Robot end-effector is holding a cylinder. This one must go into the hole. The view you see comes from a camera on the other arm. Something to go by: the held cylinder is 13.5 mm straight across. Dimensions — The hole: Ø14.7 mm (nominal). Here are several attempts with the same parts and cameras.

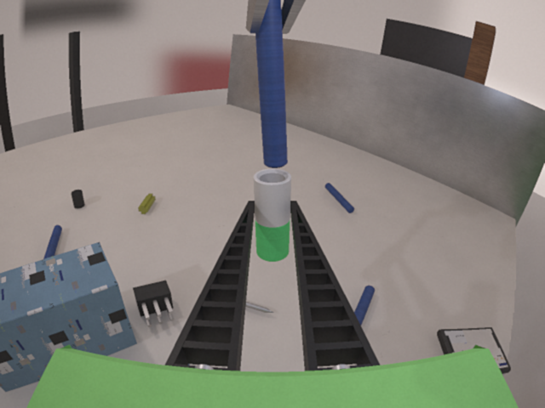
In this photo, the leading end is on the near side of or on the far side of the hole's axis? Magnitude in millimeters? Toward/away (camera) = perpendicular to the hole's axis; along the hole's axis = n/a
Far side, 2.8 mm
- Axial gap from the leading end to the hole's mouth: 5.8 mm

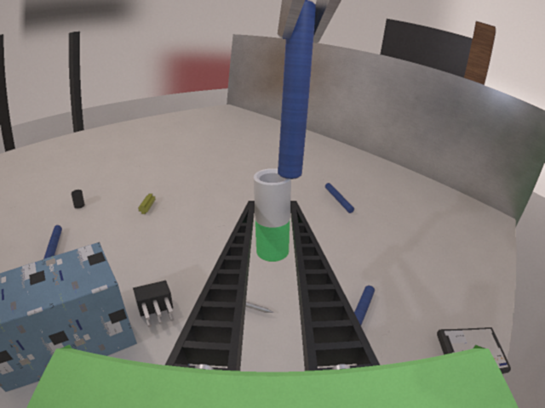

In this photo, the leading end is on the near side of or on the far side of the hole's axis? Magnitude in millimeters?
Near side, 3.4 mm
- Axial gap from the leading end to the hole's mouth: 2.1 mm

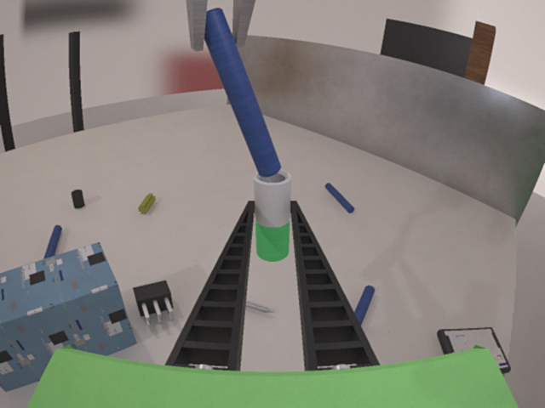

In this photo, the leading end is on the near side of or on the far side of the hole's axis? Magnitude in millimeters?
Far side, 1.4 mm
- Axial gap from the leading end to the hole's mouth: 1.9 mm

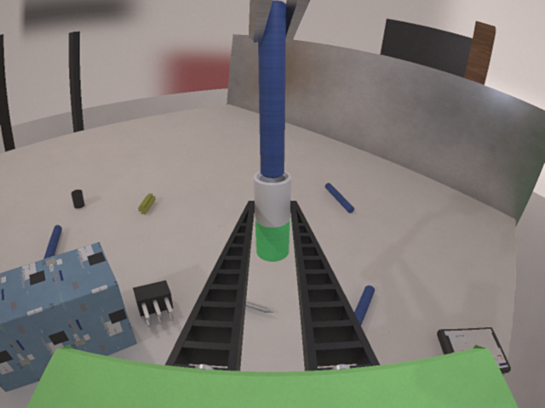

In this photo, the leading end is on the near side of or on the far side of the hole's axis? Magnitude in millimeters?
0.0 mm
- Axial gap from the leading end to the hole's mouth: 1.2 mm

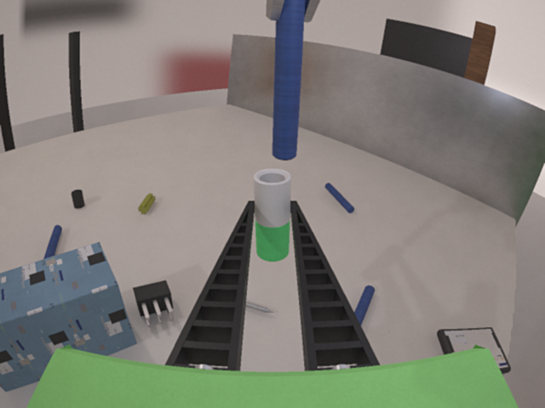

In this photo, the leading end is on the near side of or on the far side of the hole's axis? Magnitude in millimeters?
Far side, 0.6 mm
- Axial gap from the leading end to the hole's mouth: 11.6 mm

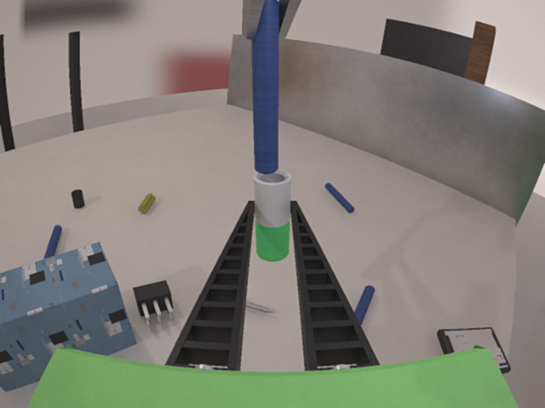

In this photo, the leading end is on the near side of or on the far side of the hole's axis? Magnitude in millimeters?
Far side, 2.2 mm
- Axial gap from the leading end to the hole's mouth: 2.7 mm

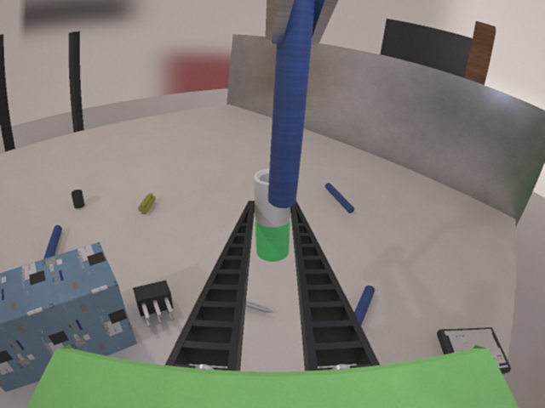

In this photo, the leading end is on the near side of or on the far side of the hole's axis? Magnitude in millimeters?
Near side, 30.3 mm
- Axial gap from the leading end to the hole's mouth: 0.5 mm

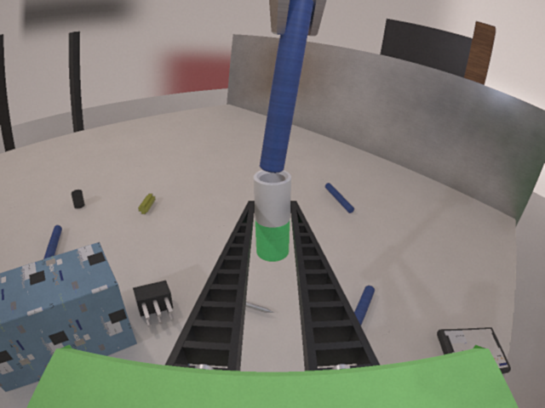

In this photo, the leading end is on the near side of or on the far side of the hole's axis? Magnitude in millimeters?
Near side, 3.6 mm
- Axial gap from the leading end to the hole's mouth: 5.6 mm
